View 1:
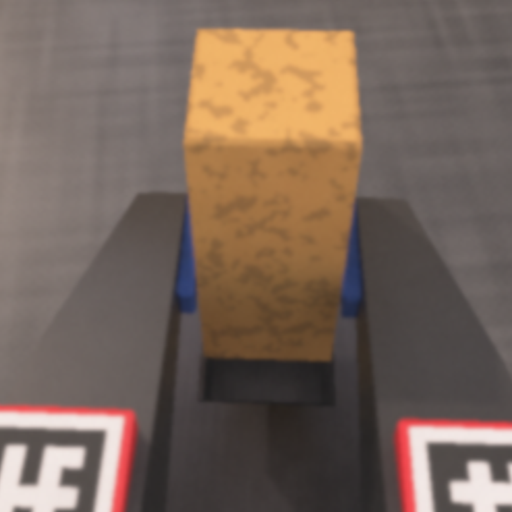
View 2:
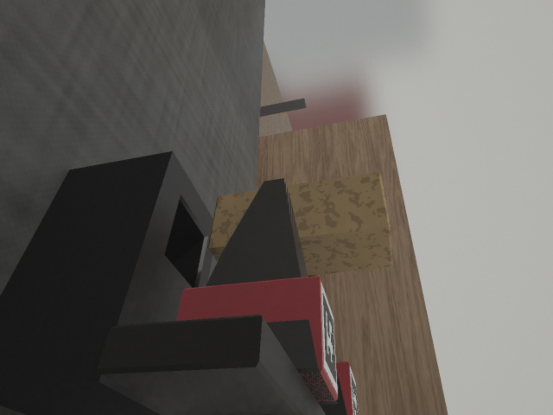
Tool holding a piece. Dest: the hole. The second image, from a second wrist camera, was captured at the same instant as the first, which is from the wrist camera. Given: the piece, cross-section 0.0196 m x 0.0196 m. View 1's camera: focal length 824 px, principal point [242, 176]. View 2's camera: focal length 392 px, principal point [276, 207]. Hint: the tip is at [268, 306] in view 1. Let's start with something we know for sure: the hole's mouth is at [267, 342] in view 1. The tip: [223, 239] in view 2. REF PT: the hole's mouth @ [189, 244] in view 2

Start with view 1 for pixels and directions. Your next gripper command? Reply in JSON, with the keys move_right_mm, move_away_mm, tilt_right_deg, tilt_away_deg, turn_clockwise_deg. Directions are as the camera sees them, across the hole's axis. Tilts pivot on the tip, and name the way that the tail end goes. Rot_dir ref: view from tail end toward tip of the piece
{"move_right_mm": 0.0, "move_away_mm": 0.0, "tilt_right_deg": 0, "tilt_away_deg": 0, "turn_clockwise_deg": 0}
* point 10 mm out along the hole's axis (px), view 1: [268, 312]
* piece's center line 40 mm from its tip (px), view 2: [352, 224]
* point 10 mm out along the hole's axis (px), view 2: [218, 240]
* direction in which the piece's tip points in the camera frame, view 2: [-0.97, 0.13, 0.22]
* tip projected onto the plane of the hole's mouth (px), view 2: [189, 244]
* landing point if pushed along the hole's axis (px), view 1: [267, 342]
